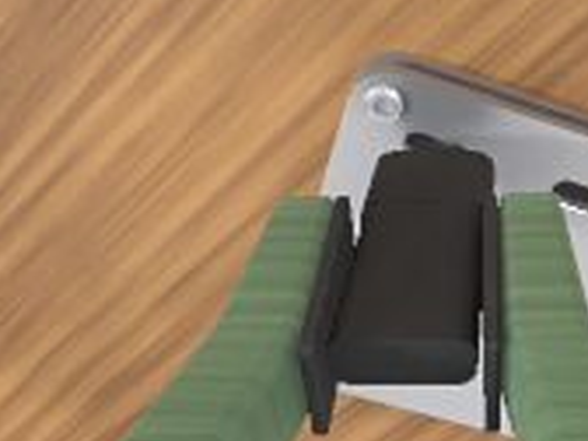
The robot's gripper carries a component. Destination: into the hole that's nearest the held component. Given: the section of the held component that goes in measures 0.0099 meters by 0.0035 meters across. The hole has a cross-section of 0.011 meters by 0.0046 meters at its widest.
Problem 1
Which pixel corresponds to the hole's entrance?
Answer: (435, 151)
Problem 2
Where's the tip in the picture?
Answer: (438, 154)
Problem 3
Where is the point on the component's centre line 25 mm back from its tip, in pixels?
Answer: (423, 237)
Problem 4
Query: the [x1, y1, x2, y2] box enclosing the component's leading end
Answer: [409, 145, 467, 164]
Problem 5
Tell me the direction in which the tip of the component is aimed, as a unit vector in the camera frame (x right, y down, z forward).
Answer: [0.03, -0.53, 0.85]
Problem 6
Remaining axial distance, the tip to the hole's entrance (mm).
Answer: 4.5 mm
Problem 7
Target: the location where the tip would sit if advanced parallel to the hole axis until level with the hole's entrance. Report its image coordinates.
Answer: (440, 141)
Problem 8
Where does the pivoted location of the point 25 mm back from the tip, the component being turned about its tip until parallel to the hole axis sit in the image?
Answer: (427, 242)
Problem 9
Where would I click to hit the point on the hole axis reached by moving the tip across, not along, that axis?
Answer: (433, 164)
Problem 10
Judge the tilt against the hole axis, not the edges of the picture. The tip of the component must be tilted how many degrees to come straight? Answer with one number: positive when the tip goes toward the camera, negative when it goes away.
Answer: +2°
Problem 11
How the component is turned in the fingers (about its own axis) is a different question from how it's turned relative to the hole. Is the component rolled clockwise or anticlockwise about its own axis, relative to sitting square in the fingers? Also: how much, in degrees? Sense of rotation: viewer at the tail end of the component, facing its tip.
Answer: 0°
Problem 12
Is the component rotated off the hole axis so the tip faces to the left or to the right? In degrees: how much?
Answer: 1° right
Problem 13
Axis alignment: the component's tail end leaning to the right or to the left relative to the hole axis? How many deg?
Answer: 1° left
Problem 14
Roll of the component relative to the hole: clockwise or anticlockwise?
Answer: Anticlockwise
